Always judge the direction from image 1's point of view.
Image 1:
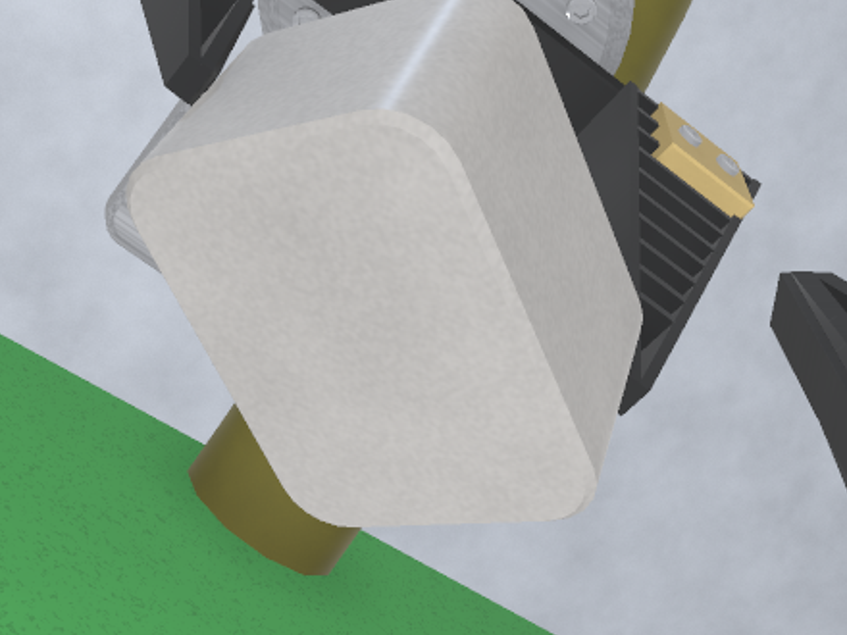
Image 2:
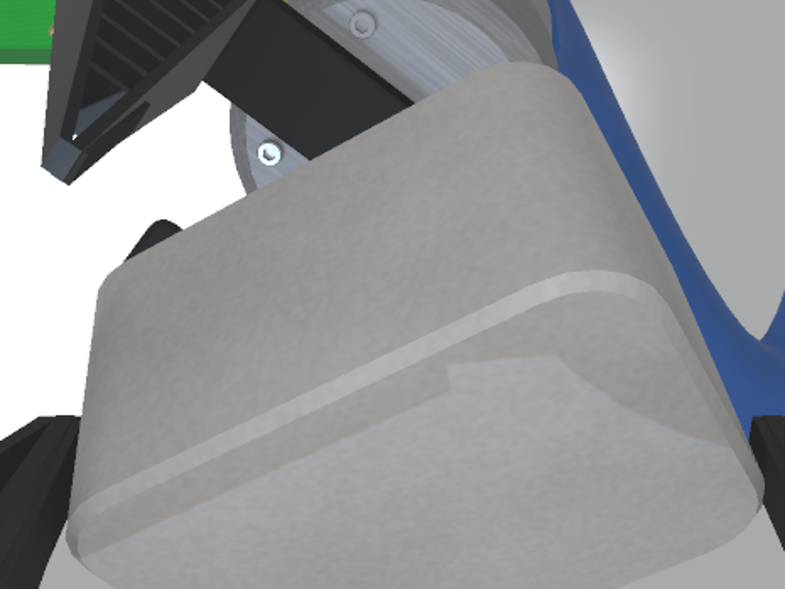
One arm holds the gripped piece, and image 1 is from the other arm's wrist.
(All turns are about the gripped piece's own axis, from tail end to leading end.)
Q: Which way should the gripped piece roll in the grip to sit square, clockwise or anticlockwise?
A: anticlockwise
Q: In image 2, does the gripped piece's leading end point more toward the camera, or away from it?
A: away
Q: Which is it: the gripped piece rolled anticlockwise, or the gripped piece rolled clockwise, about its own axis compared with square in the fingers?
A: clockwise
